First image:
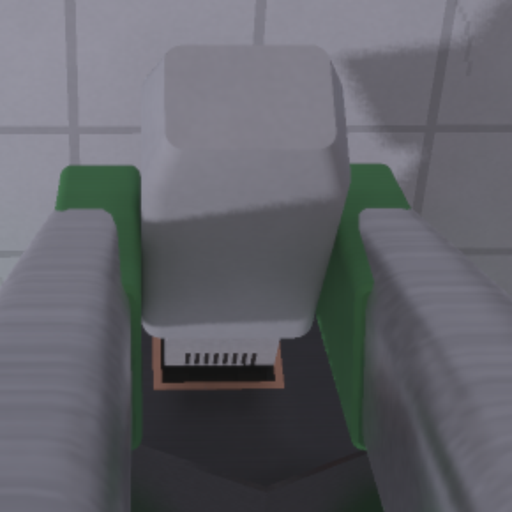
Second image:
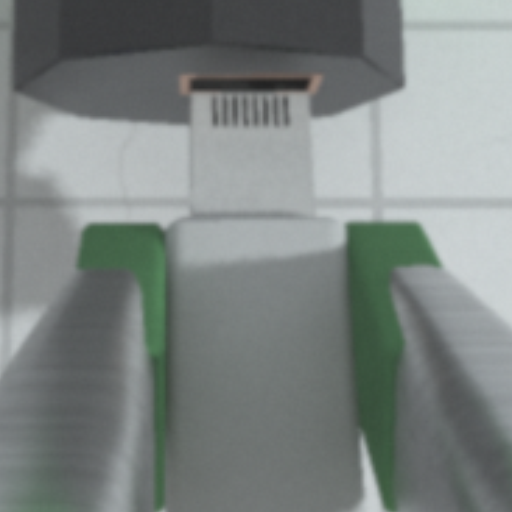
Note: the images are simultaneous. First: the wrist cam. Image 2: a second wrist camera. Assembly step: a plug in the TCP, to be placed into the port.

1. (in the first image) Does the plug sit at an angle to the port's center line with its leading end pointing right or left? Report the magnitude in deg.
2 degrees left
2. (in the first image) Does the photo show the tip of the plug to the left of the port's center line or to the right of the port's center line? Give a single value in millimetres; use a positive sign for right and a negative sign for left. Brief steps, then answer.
Leading end at [218, 336], port at [216, 355]
Gap along the axis ≈ 2.4 mm
Pushed straight in, it lands at [218, 350]
Its miss has a component of 1.0 px right
Scale that way ≈ 9.2 px/mm
Offset = 1.0 / 9.2 = 0.1 mm
Final answer: 0.1
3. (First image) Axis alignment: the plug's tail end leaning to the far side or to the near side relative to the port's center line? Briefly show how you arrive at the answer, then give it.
If it were straight, the plug would be seen about 40° from end-on
It's seen about 20° from end-on
Its tail end leans 40 - 20 = 20° to the near side, so its leading end points to the far side
Final answer: Near side
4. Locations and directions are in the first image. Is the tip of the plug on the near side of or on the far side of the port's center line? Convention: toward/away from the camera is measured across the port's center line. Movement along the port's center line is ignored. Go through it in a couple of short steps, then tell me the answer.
The first image: leading end at [218, 336], port at [216, 355]
The second image: leading end at [248, 108], port at [249, 84]
Let g be the gap along the axis, d the offset away from the first image's camera, and s the offset to the right in the first image
s ≈ 0.1 mm
In the first image it looks 2.1 mm out along the axis: 0.63 g + 0.78 d = 2.1
In the second image it looks 2.5 mm out along the axis: 0.98 g + 0.21 d - 0.03 s = 2.5
Solving: g = 2.4 mm, d = 0.8 mm
Final answer: Far side
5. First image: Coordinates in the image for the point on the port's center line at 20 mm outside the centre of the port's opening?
[222, 226]
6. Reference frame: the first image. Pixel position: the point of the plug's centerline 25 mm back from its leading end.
[230, 241]
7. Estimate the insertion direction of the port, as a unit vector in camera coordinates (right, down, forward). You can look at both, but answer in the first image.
[0.00, 0.80, 0.61]
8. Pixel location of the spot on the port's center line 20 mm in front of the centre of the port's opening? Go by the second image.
[253, 283]
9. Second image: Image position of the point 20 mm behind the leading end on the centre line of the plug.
[254, 291]
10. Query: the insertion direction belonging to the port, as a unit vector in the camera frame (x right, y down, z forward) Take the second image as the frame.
[0.00, -0.97, 0.23]
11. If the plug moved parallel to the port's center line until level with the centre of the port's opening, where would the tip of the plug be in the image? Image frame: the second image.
[247, 85]
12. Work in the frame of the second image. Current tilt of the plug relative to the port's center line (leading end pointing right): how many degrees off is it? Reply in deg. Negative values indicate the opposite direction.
-1
